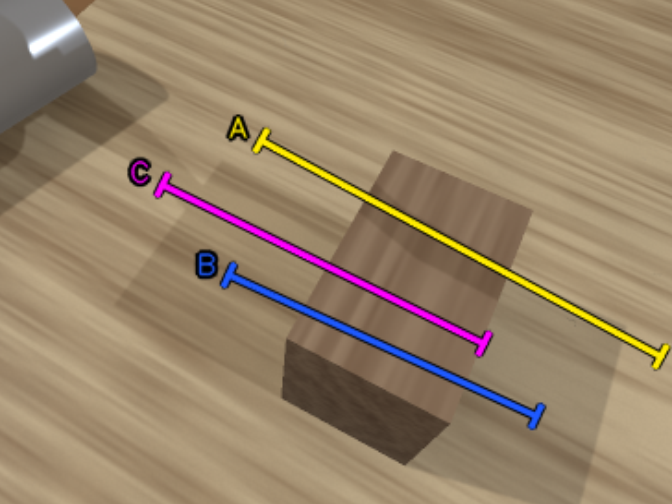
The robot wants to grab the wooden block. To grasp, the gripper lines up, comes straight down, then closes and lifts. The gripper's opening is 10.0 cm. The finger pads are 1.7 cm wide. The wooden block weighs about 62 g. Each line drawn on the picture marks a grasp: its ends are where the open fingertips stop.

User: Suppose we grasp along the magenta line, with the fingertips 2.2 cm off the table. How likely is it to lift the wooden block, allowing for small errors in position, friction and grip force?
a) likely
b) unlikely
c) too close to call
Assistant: a
